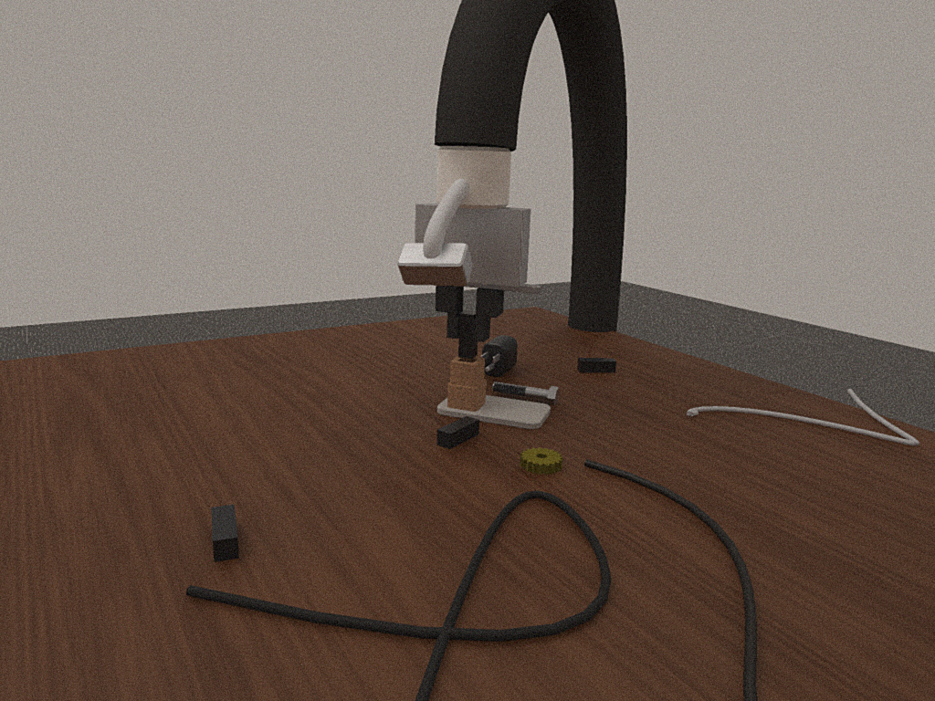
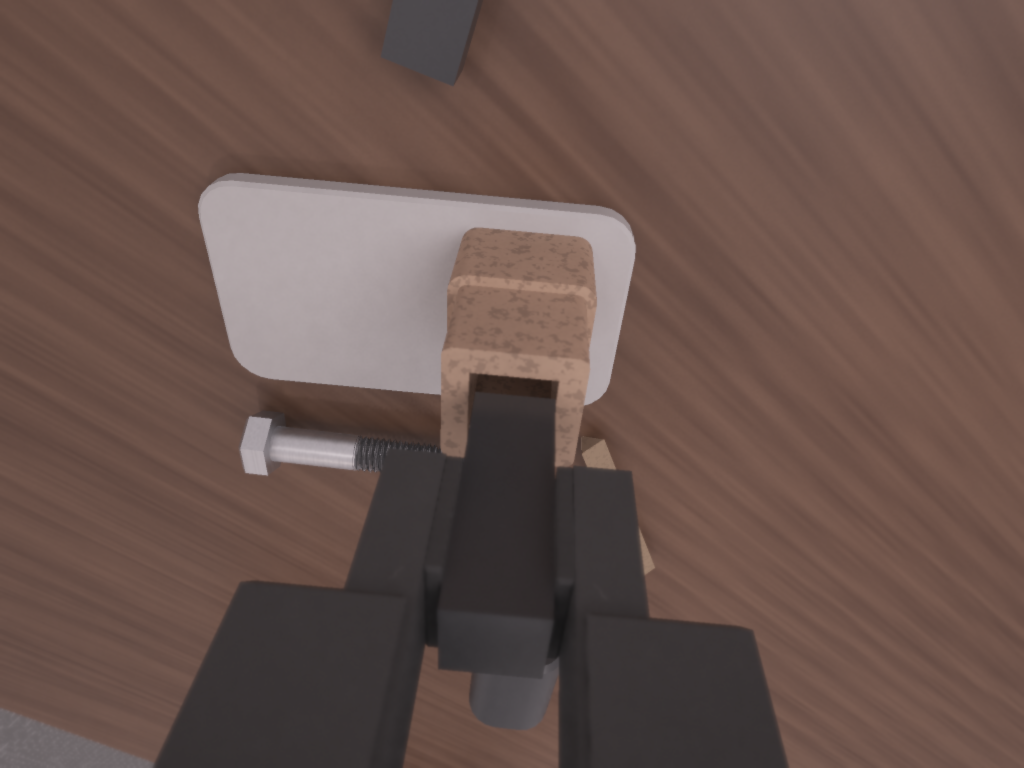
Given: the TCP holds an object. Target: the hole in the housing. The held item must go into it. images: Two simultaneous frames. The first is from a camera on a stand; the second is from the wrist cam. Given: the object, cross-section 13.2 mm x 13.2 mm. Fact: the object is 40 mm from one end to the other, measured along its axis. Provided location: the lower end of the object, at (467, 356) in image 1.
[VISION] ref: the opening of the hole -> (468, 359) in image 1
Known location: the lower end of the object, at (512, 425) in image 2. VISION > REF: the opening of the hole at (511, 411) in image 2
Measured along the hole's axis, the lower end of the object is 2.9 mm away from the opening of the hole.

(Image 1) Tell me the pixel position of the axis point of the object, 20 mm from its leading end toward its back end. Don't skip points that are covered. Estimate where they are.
(468, 334)
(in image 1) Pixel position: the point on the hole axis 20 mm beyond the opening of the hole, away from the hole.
(468, 337)
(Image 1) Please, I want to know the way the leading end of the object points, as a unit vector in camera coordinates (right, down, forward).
[-0.03, 0.96, 0.27]
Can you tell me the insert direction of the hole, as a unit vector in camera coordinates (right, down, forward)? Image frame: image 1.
[-0.03, 0.96, 0.27]
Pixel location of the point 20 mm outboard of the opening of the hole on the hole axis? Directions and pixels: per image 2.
(502, 499)
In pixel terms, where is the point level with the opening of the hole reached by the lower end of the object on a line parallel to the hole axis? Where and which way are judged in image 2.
(513, 414)
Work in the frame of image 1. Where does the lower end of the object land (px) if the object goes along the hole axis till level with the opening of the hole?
(467, 359)
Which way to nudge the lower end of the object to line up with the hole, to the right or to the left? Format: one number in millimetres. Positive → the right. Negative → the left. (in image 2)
-1
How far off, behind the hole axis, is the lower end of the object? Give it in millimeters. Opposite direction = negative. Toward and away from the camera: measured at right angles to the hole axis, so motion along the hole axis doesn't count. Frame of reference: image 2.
1
